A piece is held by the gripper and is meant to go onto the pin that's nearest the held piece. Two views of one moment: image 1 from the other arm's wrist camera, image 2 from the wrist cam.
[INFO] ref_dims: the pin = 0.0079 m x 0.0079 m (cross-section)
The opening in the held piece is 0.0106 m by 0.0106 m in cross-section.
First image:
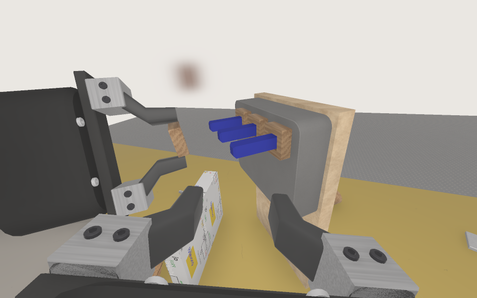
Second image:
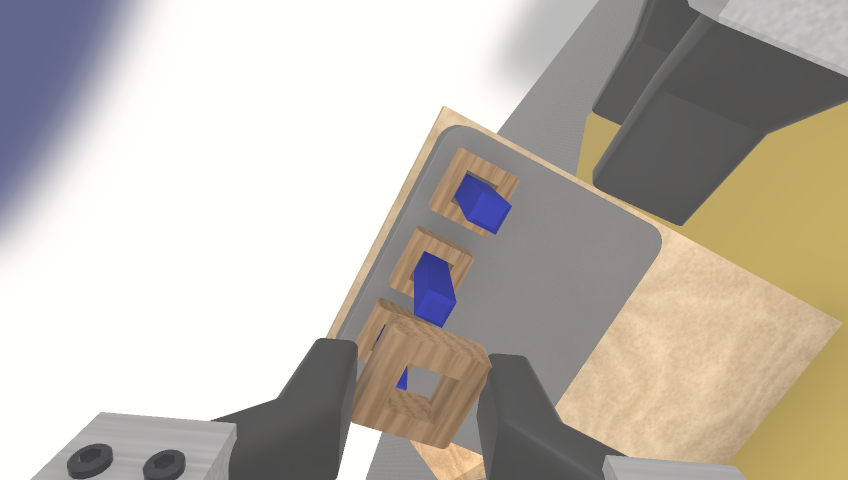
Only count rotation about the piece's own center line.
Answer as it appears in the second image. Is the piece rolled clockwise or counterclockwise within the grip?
Clockwise

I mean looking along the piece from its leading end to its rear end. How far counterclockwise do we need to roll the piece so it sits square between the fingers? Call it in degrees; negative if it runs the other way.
-21

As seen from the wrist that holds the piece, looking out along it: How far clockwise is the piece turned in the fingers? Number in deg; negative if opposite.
21
